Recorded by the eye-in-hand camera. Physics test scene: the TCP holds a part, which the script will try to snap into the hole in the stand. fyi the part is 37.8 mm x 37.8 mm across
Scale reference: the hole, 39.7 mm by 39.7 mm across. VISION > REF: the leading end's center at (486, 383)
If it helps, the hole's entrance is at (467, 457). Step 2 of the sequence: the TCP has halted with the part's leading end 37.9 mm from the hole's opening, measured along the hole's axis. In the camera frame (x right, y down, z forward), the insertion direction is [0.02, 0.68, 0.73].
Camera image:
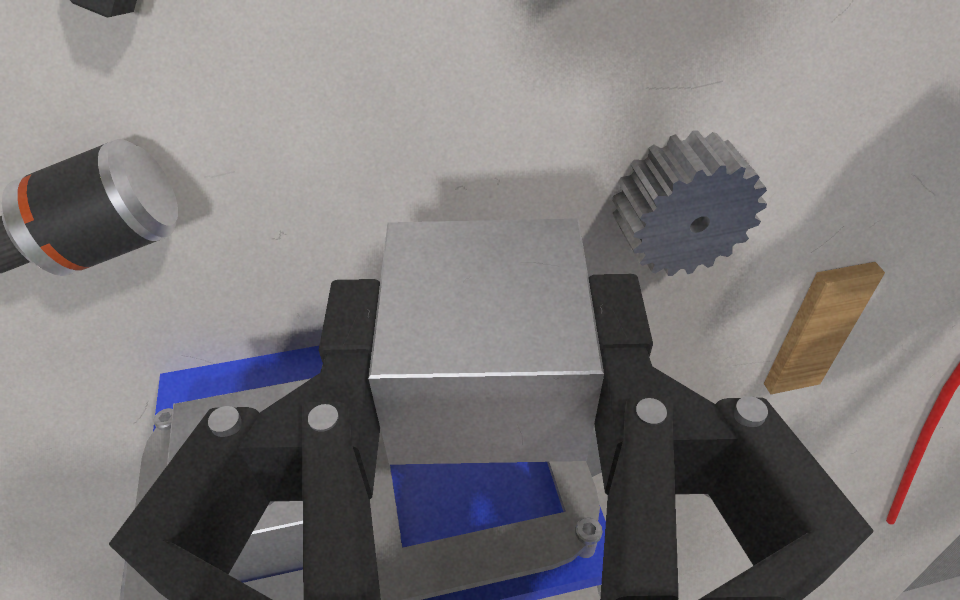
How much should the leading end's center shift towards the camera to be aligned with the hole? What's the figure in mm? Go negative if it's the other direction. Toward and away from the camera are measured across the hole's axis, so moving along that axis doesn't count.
-4.8
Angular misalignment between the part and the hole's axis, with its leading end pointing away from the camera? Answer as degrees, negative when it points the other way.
1
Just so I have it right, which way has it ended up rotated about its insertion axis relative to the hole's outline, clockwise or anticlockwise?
Clockwise
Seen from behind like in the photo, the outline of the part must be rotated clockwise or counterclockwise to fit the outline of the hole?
counterclockwise
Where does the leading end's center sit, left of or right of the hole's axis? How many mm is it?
Right, 4.9 mm
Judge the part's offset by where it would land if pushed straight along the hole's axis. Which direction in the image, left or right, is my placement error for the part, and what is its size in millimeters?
Right, 4.9 mm
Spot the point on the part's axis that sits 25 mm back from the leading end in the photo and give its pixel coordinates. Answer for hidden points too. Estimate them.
(484, 303)
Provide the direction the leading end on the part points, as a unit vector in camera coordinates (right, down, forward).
[0.02, 0.67, 0.75]
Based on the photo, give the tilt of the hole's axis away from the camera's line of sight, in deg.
30°
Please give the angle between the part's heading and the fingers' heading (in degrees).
90°
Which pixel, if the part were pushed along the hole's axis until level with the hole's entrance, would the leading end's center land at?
(488, 473)
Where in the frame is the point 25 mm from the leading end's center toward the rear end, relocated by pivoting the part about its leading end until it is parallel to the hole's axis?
(484, 301)
